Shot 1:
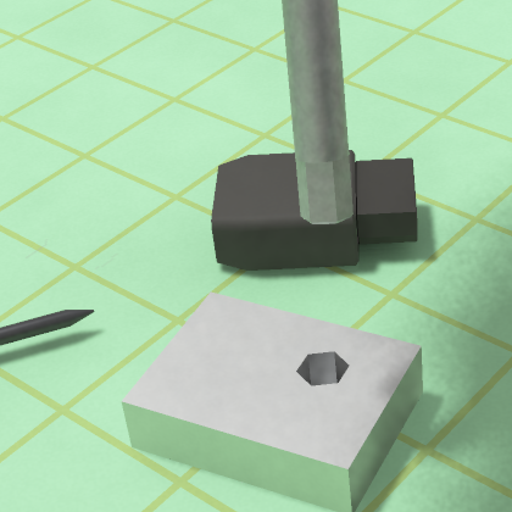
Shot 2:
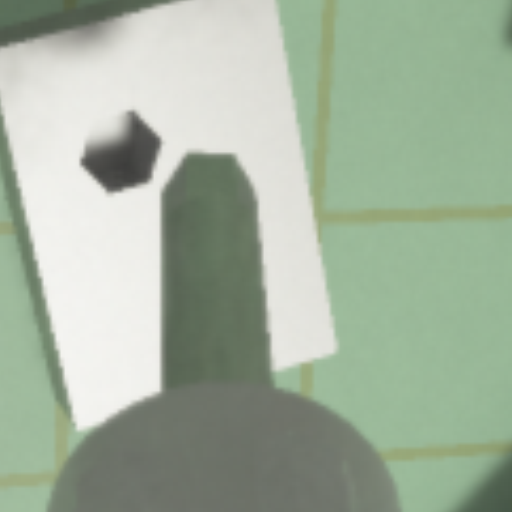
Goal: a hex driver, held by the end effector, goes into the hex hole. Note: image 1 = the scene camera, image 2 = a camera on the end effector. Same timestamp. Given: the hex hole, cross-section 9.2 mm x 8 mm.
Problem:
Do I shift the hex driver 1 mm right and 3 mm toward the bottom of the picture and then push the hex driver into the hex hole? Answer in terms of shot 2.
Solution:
Not yet. Tilt the hex driver's back end 16 degrees right and 13 degrees toward the top of the picture, pivoting on its tip. Turn it 11 degrees counterclockwise, as seen from its back end. Then make that move, and push it straight in.
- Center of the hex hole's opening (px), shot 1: x=322, y=368
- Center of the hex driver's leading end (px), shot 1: x=327, y=218
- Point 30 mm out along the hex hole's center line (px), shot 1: x=309, y=228
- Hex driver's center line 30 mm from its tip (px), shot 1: x=311, y=25
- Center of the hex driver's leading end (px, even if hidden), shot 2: x=208, y=188
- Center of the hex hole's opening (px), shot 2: x=121, y=152
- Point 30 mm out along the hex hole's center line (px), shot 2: x=205, y=217
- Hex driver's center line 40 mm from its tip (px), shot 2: x=219, y=435
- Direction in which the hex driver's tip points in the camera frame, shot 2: [0.02, -0.53, 0.85]
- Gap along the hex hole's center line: 33 mm
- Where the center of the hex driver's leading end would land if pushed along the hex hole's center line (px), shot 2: x=115, y=120
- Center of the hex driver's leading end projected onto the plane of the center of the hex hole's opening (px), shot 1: x=340, y=373
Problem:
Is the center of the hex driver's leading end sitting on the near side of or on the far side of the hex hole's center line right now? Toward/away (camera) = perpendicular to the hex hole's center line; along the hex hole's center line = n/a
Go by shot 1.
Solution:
Near side
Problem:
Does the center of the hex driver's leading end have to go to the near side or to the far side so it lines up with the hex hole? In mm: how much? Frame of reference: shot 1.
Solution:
Far side, 2 mm
